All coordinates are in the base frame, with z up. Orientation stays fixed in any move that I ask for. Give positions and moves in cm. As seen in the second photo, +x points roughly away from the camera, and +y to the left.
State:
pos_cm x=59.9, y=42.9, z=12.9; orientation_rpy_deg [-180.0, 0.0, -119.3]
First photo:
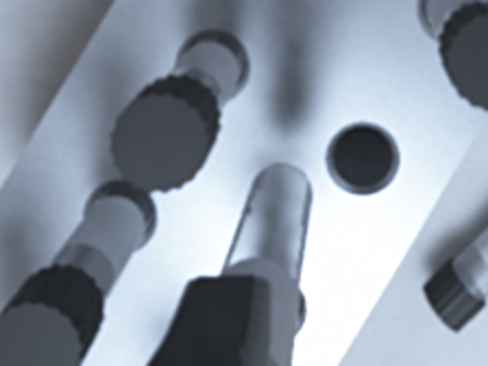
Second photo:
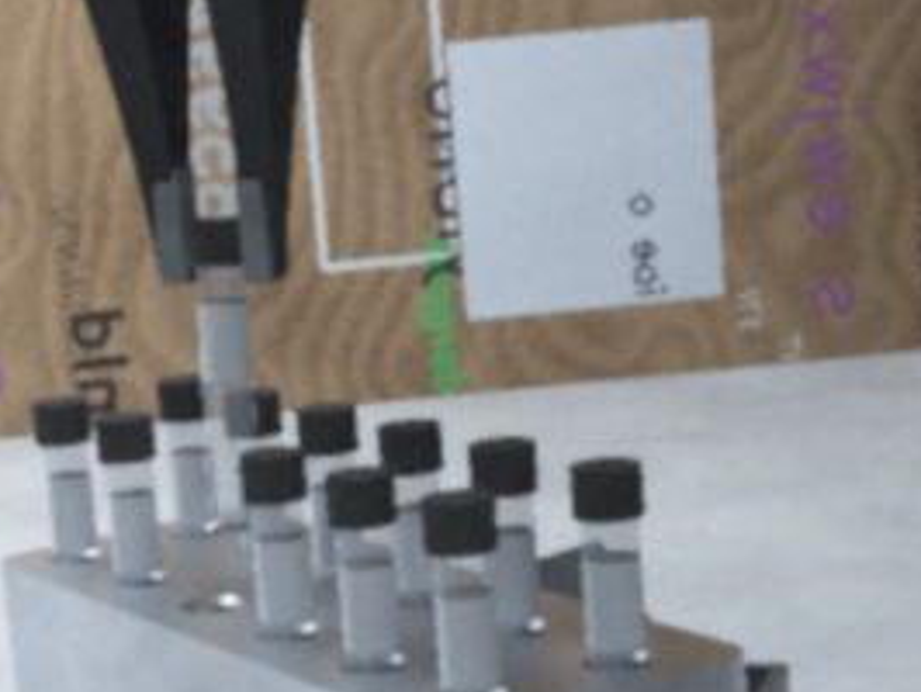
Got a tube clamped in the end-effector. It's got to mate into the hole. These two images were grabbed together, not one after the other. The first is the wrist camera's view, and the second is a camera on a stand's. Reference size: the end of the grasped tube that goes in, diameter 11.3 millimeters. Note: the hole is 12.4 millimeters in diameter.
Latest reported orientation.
[-180.0, 0.0, -119.3]
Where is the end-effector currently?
x=59.9, y=42.9, z=12.9
